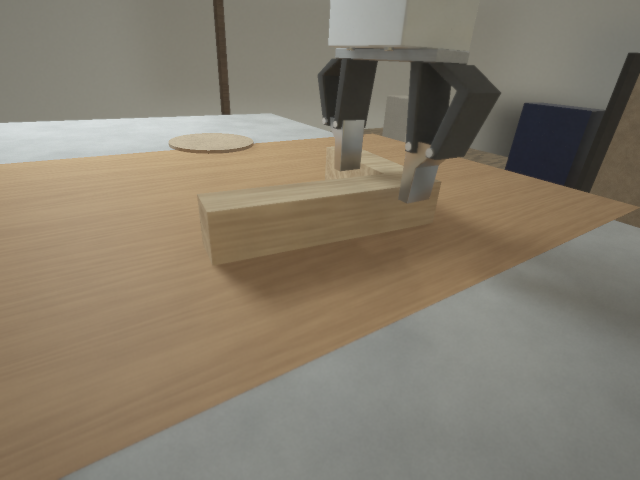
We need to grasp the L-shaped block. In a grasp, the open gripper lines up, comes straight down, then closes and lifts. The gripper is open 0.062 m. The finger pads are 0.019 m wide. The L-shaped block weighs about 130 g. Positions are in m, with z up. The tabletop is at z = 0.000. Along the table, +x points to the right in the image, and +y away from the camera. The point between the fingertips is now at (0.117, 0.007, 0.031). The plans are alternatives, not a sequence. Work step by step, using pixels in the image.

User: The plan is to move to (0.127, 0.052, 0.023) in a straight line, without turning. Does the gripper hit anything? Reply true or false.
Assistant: Path of the gripper's tip: (376, 182) to (380, 175)
Height above the table: 0.031 m to 0.023 m
After 0.015 m, a finger hits the L-shaped block at (362, 163).
Answer: true

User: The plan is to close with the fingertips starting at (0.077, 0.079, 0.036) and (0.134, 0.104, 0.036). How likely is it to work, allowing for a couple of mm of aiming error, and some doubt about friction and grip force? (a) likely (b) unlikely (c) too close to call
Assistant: Open fingertips: (318, 148) and (380, 145)
Their height above the table: 0.036 m
Way in: clear.
Between the pads: nothing. They close 0.004 m short of it.
Answer: b

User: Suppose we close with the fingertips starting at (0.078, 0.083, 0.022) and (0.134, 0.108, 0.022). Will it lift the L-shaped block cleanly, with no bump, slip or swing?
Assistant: Open fingertips: (318, 163) and (378, 159)
Their height above the table: 0.022 m
Way in: clear.
The fingers overlap it by 0.009 m from their tips.
Width at the pads: 0.028 m
Once gripped, the pads press on it head-on.
Weight: about 130 g
Center of mass: (344, 195), 0.076 m horizontally from the middle of where it's gripped
The pads can hold that.
Answer: Yes.

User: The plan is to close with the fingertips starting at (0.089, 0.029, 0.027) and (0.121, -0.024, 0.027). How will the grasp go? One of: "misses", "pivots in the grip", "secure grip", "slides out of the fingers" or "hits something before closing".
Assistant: Open fingertips: (334, 176) and (390, 204)
Their height above the table: 0.027 m
Way in: clear.
The fingers overlap it by 0.004 m from their tips.
Width at the pads: 0.028 m
Once gripped, the pads press on it head-on.
Weight: about 130 g
Center of mass: (344, 195), 0.021 m horizontally from the middle of where it's gripped
The pads can hold that.
Answer: secure grip

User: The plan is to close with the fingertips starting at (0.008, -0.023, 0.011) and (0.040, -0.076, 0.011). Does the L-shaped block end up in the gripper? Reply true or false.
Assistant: Open fingertips: (204, 220) and (238, 268)
Their height above the table: 0.011 m
Way in: clear.
The fingers overlap it by 0.021 m from their tips.
Width at the pads: 0.028 m
Once gripped, the pads press on it head-on.
Weight: about 130 g
Center of mass: (344, 195), 0.100 m horizontally from the middle of where it's gripped
The pads can hold that.
Answer: true

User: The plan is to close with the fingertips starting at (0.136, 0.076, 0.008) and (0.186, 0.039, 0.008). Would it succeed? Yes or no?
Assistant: Open fingertips: (384, 184) and (454, 202)
Their height above the table: 0.008 m
Way in: a finger hits the L-shaped block at (375, 158).
Answer: No
